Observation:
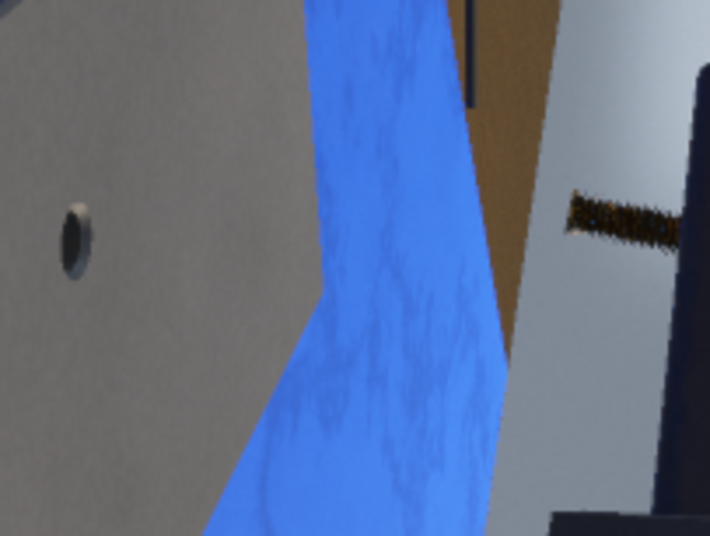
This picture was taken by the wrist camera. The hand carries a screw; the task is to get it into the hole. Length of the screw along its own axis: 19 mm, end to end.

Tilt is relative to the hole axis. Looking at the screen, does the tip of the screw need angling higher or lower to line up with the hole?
Lower
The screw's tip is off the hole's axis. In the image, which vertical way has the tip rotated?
Up
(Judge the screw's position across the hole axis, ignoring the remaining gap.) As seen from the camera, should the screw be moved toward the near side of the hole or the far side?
far
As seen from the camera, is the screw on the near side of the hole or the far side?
near
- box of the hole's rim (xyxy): [64, 210, 88, 273]
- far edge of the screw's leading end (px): (569, 211)
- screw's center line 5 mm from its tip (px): (649, 227)
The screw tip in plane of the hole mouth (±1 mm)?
no
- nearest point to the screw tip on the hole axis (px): (567, 272)
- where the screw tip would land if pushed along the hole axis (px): (69, 179)
